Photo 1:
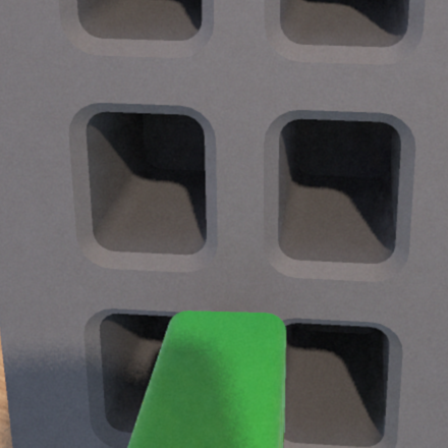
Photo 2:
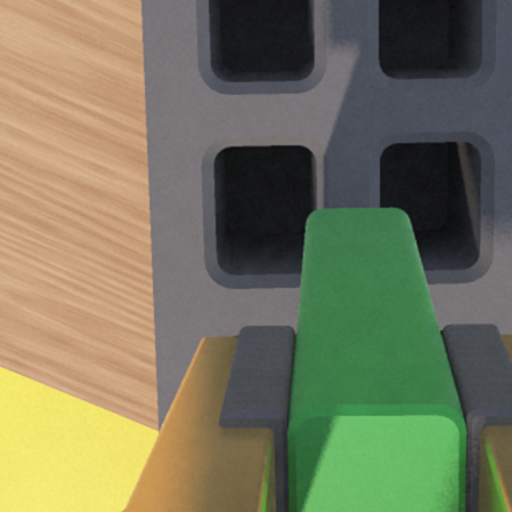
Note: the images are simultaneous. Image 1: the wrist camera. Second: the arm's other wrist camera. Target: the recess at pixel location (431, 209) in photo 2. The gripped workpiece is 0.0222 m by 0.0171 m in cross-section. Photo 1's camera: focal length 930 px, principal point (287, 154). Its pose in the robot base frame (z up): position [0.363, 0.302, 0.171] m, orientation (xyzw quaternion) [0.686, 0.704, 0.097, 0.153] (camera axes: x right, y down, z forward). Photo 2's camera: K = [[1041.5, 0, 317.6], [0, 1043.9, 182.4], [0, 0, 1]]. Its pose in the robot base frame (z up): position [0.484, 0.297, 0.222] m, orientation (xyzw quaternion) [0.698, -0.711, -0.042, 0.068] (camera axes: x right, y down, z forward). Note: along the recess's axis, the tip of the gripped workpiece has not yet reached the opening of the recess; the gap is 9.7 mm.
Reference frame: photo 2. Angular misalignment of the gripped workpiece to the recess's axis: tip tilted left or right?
right
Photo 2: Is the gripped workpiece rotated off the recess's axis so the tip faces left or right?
right
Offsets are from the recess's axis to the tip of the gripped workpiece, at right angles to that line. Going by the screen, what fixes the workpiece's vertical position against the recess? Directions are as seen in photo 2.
Bring it higher
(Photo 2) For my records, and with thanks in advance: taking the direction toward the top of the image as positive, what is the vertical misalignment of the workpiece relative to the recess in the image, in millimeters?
-8.7 mm
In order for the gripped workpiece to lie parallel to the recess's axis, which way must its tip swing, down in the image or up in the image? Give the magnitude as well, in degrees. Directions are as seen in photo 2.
down, 4 deg
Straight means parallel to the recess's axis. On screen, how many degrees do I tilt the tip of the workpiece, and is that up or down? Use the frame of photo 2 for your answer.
4°, down
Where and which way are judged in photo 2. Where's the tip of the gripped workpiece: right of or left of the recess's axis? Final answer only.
left
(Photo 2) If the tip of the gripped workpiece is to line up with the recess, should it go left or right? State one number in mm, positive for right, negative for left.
13.6
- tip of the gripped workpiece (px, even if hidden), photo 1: (227, 377)
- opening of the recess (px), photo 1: (153, 383)
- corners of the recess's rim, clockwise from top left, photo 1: (94, 318), (206, 324), (209, 445), (103, 438)
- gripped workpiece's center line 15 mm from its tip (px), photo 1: (217, 434)
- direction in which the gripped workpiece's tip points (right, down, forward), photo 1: [0.03, -0.28, 0.96]
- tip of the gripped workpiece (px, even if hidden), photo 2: (358, 271)
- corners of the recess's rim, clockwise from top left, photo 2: (380, 144), (483, 142), (482, 272), (381, 274)
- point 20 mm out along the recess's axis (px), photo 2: (450, 232)
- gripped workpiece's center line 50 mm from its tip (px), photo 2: (368, 402)
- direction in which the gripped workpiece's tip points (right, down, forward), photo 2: [0.01, -0.23, 0.97]
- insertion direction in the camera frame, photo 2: [-0.04, -0.15, 0.99]
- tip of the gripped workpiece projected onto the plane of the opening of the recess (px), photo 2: (354, 258)
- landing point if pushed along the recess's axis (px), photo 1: (236, 342)
